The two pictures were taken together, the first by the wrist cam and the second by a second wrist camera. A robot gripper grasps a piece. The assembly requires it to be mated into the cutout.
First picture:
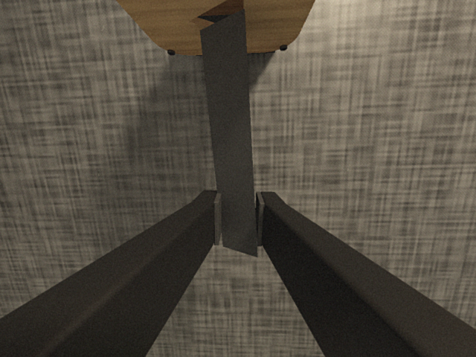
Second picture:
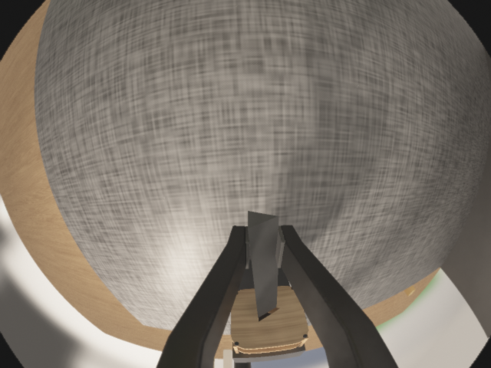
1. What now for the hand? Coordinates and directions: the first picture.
Swing the piece's rear end 3° to the left and 3° toward the viewer, pivoting on its tip. Twist it 2° anticlockwise, as seen from its rear end. Move the piece 1.5 mm to the left. Then slide it straight in.
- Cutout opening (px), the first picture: (225, 19)
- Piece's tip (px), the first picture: (229, 27)
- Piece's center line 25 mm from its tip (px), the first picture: (233, 92)
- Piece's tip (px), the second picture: (263, 308)
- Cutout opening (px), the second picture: (265, 309)
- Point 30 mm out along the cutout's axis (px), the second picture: (266, 294)
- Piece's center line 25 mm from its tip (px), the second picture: (263, 294)
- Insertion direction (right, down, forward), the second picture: [0.04, 0.90, 0.44]
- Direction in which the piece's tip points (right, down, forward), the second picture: [0.10, 0.92, 0.39]
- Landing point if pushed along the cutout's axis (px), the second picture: (263, 309)
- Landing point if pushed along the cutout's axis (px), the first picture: (228, 20)

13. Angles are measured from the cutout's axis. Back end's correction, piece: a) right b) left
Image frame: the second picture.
a
